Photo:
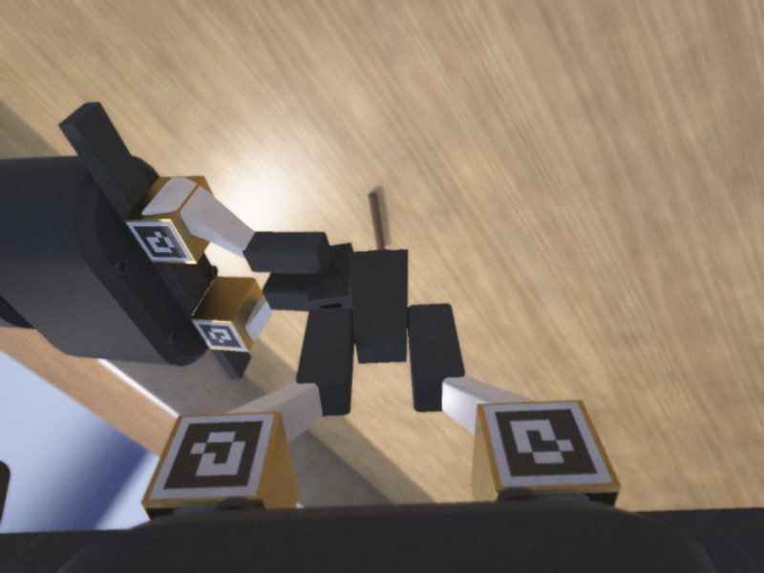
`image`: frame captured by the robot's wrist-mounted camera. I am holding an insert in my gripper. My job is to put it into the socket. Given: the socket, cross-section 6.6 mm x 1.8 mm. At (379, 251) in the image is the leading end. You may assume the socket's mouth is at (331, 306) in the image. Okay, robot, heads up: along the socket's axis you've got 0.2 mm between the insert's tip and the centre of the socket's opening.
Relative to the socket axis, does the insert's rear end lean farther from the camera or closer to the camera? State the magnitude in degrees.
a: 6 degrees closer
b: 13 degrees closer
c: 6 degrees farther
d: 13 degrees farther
c
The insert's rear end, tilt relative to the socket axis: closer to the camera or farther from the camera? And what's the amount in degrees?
farther, 6 degrees
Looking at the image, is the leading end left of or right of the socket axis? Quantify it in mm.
right, 12.8 mm
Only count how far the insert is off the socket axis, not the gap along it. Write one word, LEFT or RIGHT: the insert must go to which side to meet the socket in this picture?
LEFT
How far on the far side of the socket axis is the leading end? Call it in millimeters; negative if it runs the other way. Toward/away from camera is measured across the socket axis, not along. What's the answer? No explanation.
-22.5
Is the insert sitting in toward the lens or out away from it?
in
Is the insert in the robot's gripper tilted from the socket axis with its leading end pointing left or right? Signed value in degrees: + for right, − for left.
-1
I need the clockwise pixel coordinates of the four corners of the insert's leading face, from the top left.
(367, 250), (390, 249), (390, 252), (368, 253)
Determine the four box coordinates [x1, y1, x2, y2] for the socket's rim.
[319, 303, 343, 310]
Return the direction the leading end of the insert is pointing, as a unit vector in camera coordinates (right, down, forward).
[-0.02, -0.78, 0.63]
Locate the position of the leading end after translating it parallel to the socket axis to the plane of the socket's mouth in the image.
(379, 250)
